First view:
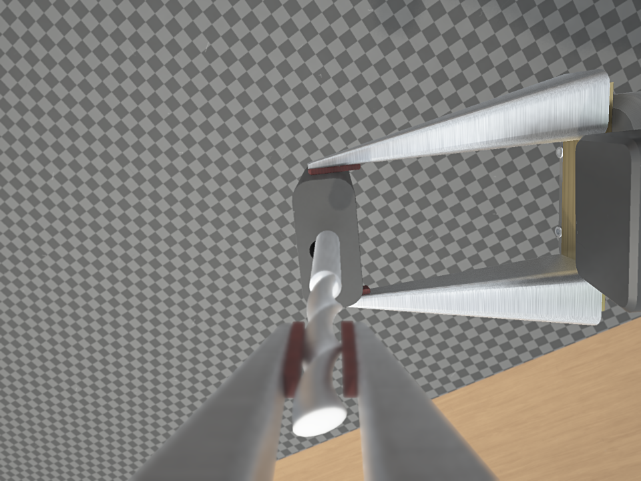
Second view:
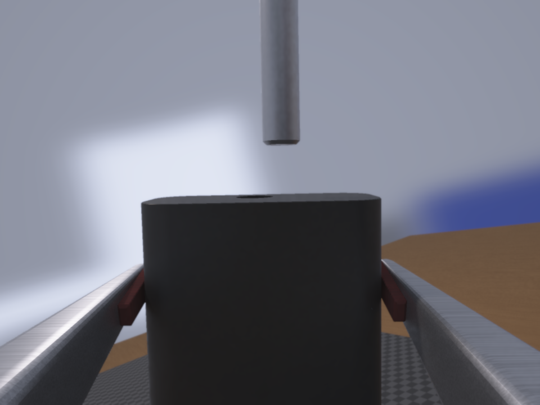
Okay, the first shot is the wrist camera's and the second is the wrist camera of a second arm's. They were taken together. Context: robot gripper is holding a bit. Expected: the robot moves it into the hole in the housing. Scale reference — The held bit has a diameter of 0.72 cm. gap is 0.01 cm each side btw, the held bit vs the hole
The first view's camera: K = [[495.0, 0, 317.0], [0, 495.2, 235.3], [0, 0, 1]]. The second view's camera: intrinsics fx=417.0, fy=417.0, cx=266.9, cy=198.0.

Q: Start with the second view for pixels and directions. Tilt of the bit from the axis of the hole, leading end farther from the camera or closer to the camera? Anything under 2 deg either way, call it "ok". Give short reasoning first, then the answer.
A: Leading end at [281, 144]
20 mm back along its center line: [279, 37]
If it were straight, that would be at [279, 37]
The difference has a component of 0.0 px closer to the camera
At about 1.65 px/mm, that's 0.0 / 1.65 = 0.0 mm
Its tail end leans asin(0.0 / 20) = 0° that way
Answer: ok
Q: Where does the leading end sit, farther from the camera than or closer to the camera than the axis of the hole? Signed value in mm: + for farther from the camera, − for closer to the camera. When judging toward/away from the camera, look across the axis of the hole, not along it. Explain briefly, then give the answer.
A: The second view: leading end at [281, 144], hole at [254, 196]
The first view: leading end at [327, 241], hole at [320, 250]
Let g be the gap along the axis, d the offset away from the second view's camera, and s the offset to the right in the second view
s ≈ 5.5 mm
In the second view it looks 9.9 mm out along the axis: 1.0 g + 0.07 d = 9.9
In the first view it looks 1.9 mm across the axis (right is positive): -0.98 d - 0.2 s = 1.9
Solving: g = 10.1 mm, d = -3.1 mm
Answer: -3.1
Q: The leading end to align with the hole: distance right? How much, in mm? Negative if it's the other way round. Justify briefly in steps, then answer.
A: Leading end at [281, 144], hole at [254, 196]
Gap along the axis ≈ 10.1 mm
Pushed straight in, it lands at [282, 197]
Its miss has a component of 27.7 px right
Scale that way ≈ 5.07 px/mm
Offset = 27.7 / 5.07 = 5.5 mm
Answer: -5.5
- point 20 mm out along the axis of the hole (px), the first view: [318, 268]
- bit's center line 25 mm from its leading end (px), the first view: [326, 265]
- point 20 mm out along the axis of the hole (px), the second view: [252, 95]
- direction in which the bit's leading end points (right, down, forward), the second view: [0.02, 1.00, 0.08]
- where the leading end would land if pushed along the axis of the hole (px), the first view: [327, 233]
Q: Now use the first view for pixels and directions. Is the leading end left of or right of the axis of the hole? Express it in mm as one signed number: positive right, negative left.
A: 2.4
